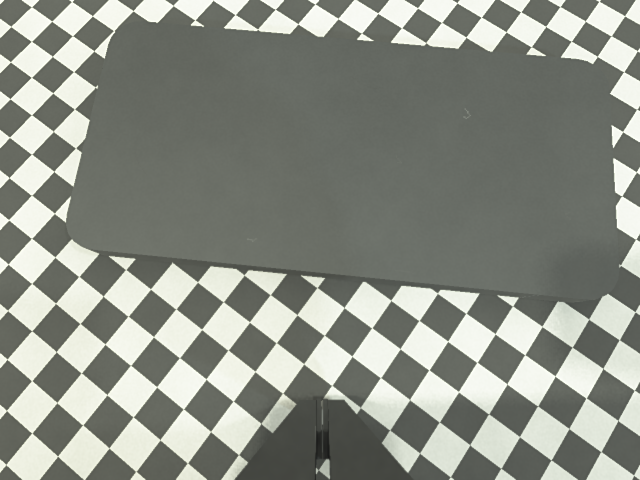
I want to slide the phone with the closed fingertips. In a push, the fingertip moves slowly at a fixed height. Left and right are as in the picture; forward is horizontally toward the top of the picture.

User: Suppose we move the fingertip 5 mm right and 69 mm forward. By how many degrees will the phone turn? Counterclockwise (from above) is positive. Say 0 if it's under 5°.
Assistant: 0
